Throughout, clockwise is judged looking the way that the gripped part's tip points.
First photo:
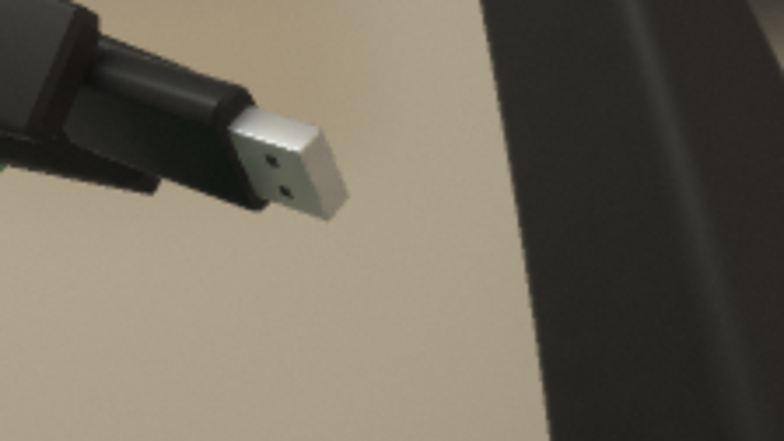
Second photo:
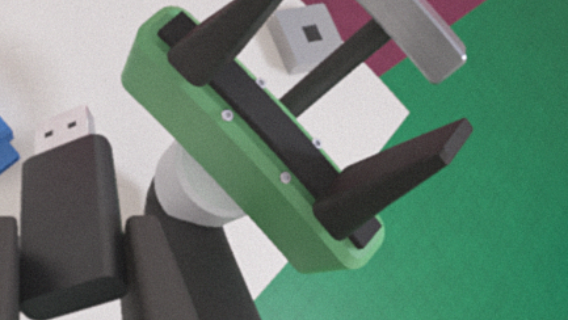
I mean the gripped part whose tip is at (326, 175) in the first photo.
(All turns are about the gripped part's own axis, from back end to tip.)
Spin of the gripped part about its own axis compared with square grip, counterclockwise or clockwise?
counterclockwise
